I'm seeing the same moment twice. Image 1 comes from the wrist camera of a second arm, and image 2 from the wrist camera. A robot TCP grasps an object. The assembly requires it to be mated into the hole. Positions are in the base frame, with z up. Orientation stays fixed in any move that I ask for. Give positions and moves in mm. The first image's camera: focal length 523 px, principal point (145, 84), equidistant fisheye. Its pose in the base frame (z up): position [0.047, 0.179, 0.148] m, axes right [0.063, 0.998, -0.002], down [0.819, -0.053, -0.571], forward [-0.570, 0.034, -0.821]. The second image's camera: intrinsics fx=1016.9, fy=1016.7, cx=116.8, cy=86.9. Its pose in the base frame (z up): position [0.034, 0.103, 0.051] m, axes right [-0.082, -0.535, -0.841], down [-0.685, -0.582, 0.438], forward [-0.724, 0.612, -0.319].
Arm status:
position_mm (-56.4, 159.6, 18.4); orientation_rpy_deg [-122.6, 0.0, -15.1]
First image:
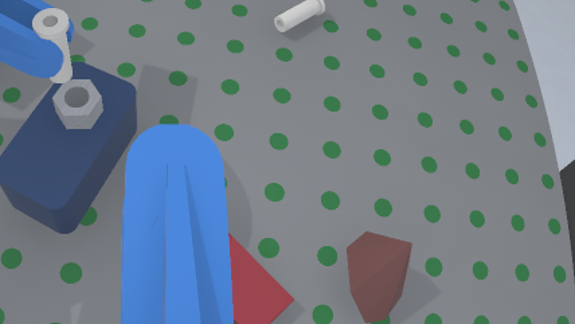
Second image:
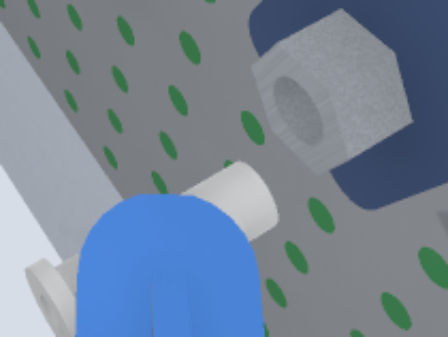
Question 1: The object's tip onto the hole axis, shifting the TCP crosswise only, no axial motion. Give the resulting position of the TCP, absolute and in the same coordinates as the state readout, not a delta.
(-53.0, 164.0, 18.4)

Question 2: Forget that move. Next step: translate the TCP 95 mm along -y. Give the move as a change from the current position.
(0.0, -95.0, 0.0)
